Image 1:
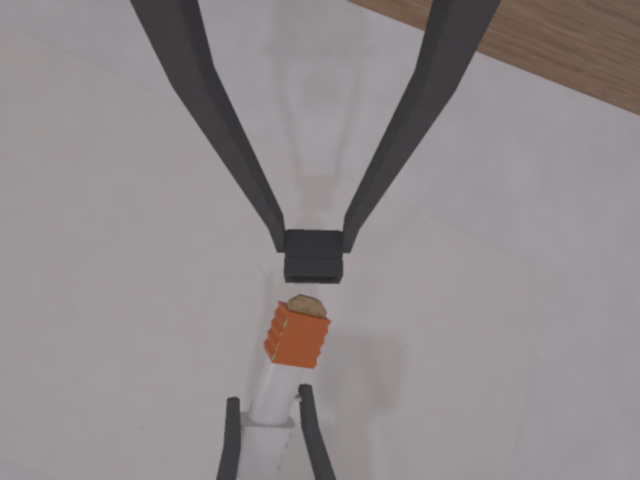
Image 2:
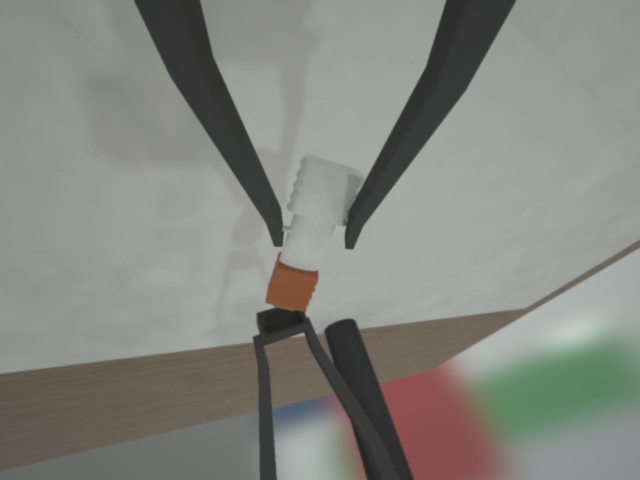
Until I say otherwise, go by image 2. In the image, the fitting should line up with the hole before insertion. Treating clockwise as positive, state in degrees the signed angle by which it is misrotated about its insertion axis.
+26°
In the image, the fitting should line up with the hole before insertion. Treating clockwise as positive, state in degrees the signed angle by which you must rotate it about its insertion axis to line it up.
-26°
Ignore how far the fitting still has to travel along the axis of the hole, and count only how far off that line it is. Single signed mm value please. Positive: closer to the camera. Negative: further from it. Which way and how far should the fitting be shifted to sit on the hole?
5.2
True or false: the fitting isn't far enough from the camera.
False
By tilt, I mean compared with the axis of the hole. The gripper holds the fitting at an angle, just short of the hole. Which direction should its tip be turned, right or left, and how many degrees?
Right, 4 degrees
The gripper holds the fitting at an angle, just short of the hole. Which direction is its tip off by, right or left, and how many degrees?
Left, 4 degrees
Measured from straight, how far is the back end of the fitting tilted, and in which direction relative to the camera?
28°, away from the camera
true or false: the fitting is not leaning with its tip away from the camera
true
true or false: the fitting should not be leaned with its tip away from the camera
false
